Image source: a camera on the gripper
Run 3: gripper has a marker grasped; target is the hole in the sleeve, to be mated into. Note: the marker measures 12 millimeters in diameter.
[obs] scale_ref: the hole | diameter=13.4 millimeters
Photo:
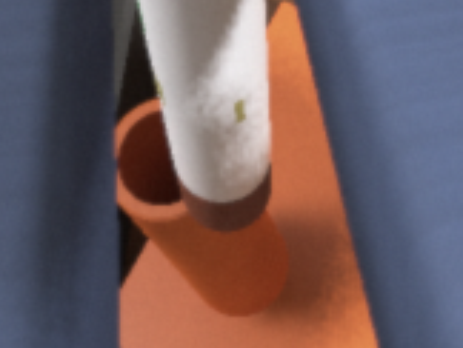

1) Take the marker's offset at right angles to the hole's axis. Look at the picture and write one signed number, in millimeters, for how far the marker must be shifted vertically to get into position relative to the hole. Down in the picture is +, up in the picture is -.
-5.2 mm
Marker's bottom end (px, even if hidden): (226, 187)
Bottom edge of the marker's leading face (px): (227, 226)
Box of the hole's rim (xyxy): [117, 109, 211, 205]
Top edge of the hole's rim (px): (165, 109)
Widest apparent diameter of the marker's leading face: 76 px
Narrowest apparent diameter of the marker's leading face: 75 px
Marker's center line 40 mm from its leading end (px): (210, 61)
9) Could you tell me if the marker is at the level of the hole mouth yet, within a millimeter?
Yes
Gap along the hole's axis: 1.0 mm
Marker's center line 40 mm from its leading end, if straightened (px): (149, 63)
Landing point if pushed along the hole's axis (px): (227, 189)
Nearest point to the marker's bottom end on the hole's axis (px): (162, 153)
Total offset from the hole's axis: 10.3 mm
